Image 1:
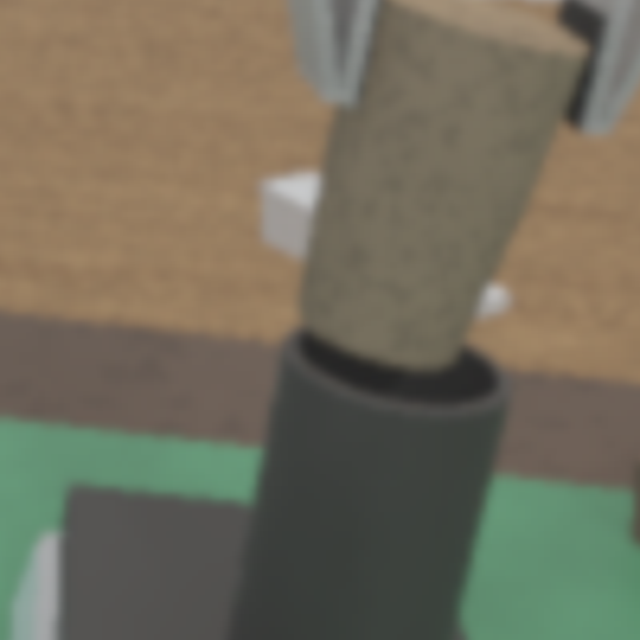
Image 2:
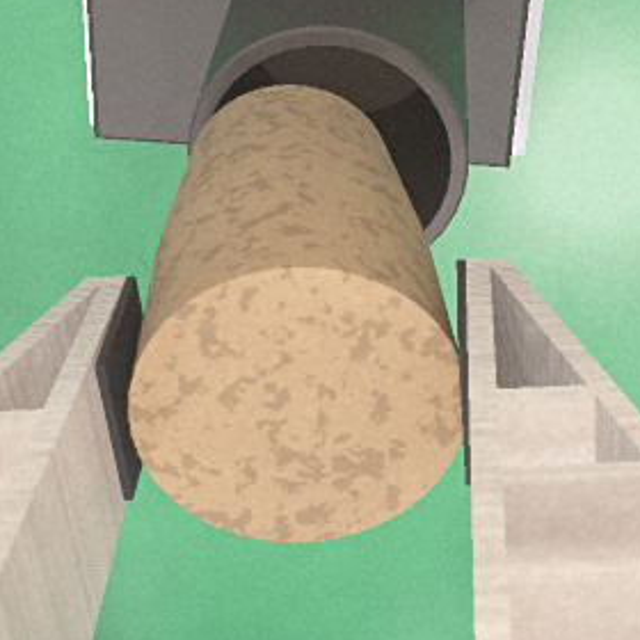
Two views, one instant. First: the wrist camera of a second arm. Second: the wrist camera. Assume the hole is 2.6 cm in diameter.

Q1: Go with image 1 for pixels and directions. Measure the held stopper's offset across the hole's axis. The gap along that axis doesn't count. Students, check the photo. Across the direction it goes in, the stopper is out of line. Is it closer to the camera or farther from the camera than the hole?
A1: Closer

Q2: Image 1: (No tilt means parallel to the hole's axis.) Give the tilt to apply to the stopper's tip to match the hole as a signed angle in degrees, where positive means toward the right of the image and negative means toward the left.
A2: +5.7°

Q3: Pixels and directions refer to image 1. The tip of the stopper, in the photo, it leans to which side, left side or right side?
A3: left

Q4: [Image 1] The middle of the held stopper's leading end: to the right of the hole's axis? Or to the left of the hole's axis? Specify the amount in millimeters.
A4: left, 3.5 mm

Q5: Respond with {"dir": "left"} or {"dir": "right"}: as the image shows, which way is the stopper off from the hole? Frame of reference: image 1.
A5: {"dir": "left"}

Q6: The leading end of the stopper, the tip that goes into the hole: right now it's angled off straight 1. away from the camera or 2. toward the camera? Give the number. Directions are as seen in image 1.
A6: 2

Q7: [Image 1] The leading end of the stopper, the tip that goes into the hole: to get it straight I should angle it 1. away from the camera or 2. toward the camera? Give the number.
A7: 1
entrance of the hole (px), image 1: (398, 361)
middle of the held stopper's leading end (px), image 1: (376, 330)
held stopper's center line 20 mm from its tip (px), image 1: (424, 181)
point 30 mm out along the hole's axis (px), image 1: (447, 132)
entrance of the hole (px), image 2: (328, 162)
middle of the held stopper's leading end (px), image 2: (290, 179)
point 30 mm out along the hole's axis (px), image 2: (306, 313)
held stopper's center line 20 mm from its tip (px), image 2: (294, 278)
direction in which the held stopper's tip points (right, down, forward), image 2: [-0.09, -0.56, 0.82]
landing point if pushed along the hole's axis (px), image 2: (293, 162)
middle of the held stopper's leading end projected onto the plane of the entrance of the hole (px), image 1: (370, 358)
